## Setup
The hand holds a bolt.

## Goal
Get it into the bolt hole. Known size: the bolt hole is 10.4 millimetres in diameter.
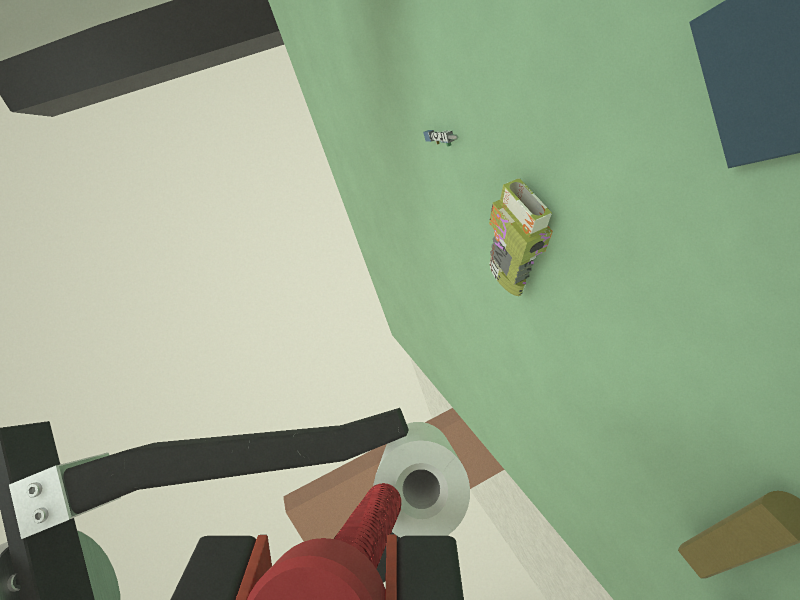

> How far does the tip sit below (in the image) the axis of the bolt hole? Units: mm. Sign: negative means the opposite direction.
2.7
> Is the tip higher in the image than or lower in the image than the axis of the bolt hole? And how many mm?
2.7 mm lower
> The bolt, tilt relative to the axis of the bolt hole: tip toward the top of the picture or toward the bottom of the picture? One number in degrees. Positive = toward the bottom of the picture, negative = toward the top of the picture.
0
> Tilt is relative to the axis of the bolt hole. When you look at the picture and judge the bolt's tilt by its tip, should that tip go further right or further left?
The tip should go further left.
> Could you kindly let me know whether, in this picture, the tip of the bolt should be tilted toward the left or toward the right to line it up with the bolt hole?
The tip should be tilted toward the left.
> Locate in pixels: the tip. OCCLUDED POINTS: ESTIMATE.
(384, 501)
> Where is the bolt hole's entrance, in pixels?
(421, 490)
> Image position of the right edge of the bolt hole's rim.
(440, 490)
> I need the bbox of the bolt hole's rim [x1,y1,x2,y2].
[402, 470, 440, 511]
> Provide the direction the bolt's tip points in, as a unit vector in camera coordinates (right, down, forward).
[0.12, 0.17, 0.98]
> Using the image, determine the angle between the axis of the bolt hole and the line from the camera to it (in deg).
13
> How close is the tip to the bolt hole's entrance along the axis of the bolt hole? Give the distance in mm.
Unclear when looking along the axis: probably 0 to 2 mm. A side view would help.
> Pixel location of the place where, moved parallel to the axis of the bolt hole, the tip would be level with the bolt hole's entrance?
(384, 501)
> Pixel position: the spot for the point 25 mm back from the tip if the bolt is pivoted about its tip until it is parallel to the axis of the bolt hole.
(377, 533)
